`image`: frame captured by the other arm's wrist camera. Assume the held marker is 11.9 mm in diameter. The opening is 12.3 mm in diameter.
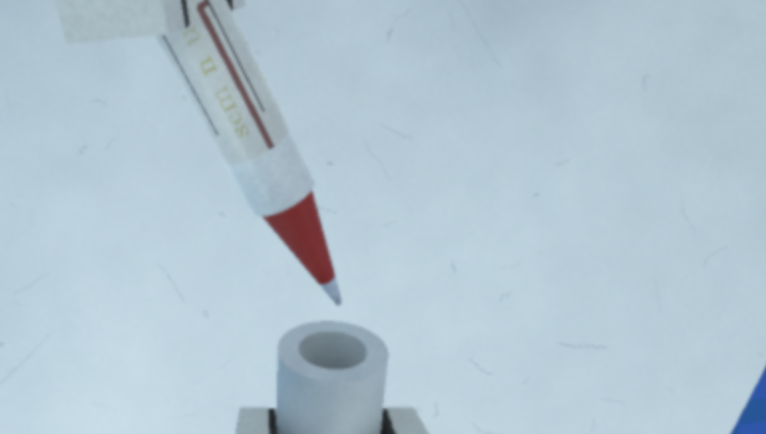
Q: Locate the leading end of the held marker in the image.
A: [339, 303]
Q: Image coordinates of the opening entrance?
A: [332, 349]
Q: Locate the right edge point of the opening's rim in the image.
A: [367, 352]
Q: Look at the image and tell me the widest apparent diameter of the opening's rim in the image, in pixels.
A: 69
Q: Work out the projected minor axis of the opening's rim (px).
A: 38
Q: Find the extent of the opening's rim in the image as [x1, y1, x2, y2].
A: [298, 331, 367, 369]
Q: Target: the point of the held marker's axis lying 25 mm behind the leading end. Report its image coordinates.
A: [280, 190]
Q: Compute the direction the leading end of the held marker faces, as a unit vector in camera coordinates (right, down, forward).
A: [0.45, 0.78, 0.43]
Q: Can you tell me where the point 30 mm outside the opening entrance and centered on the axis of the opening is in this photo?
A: [343, 192]
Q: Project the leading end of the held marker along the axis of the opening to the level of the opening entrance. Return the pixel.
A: [337, 332]
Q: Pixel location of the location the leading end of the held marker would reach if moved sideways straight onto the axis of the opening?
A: [334, 320]
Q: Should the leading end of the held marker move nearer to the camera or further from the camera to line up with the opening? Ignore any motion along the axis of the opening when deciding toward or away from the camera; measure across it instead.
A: Nearer
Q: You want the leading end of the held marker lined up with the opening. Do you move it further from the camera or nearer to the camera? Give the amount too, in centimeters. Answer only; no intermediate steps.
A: 0.6 cm nearer
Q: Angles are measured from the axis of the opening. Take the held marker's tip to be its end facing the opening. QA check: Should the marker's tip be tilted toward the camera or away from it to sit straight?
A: The tip should be tilted 6° toward the camera.
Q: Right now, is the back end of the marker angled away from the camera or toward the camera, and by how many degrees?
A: Toward the camera, 6 degrees
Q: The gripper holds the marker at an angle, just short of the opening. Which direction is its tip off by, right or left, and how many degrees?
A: Right, 26 degrees
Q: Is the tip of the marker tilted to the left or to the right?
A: The tip is tilted to the right.
